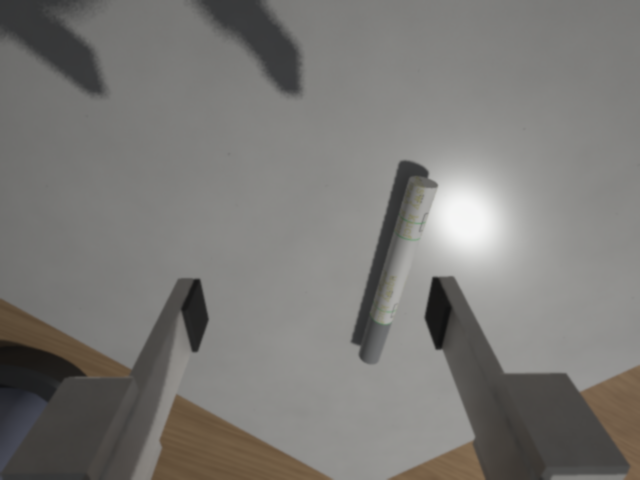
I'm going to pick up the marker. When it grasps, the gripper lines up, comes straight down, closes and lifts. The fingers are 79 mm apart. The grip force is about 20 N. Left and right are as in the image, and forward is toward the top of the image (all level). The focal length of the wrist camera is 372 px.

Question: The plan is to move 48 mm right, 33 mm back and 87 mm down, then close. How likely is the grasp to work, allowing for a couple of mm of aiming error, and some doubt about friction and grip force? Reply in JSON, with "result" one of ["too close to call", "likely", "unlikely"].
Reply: {"result": "too close to call"}

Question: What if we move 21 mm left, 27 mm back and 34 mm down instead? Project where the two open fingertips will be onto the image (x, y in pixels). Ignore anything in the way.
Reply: (188, 294) and (356, 293)

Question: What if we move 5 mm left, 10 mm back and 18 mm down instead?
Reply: (207, 289) and (399, 287)

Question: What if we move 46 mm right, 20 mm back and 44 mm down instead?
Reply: (329, 270) and (492, 269)

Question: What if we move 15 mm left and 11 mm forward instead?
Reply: (155, 274) and (389, 272)

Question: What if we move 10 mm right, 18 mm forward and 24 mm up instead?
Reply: (209, 306) and (494, 303)

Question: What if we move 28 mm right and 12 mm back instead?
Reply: (286, 323) and (498, 321)

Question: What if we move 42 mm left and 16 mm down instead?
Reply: (107, 272) and (309, 271)
